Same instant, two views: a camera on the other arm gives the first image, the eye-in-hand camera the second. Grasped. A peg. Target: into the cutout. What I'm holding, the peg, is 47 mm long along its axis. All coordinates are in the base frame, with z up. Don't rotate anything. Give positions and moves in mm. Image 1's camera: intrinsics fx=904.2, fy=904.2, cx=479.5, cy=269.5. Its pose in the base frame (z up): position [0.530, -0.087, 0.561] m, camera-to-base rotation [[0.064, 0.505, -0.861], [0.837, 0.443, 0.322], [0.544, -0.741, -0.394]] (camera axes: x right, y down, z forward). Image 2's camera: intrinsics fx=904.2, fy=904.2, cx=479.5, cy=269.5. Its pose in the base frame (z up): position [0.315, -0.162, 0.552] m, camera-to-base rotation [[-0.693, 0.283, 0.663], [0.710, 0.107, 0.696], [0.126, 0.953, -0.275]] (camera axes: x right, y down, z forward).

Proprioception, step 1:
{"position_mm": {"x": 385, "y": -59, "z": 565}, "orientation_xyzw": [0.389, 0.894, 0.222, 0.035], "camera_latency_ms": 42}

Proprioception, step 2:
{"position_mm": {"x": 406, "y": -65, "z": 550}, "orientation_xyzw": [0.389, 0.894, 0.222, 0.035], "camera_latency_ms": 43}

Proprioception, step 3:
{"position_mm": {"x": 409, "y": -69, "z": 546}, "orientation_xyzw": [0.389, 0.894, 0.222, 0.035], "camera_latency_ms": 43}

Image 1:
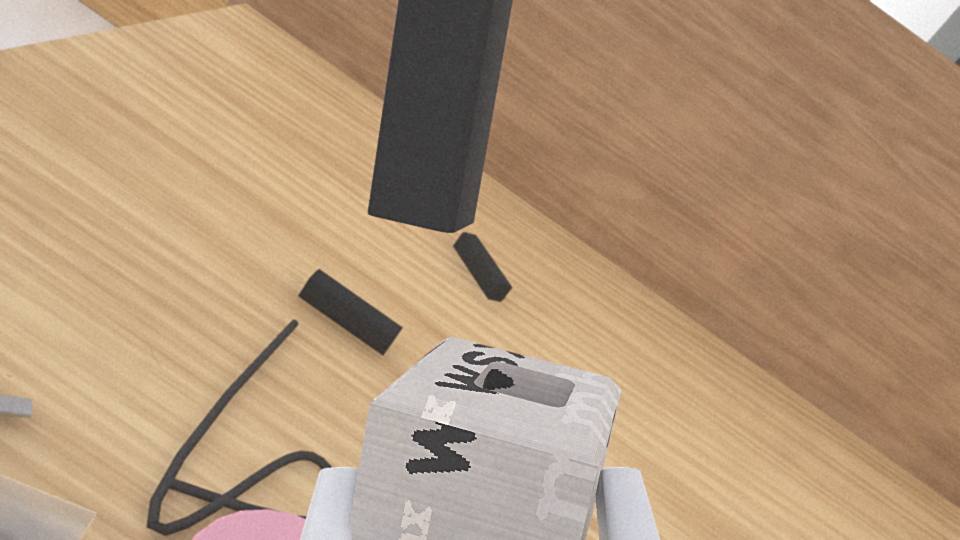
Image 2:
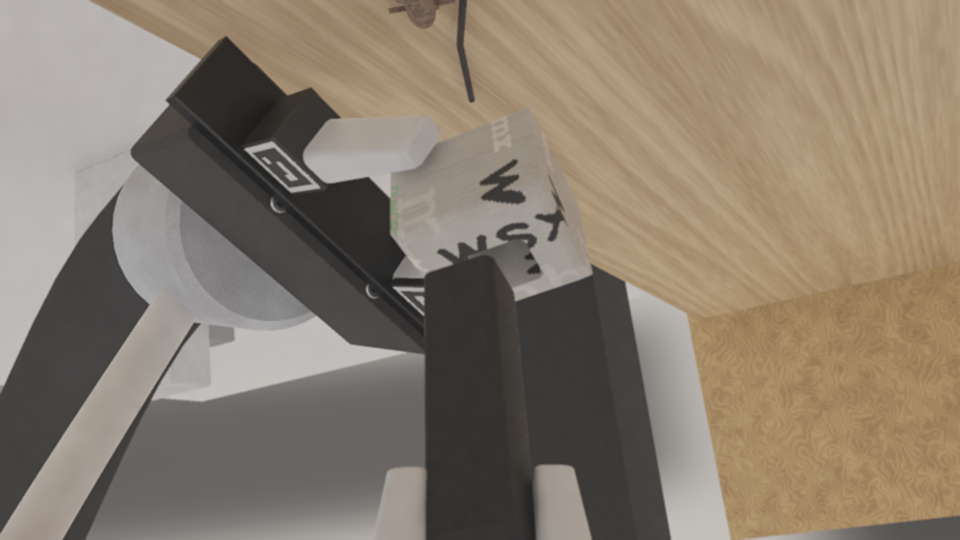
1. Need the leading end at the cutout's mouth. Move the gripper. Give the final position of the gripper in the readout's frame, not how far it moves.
{"x": 421, "y": -46, "z": 537}
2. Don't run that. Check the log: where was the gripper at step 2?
{"x": 406, "y": -65, "z": 550}
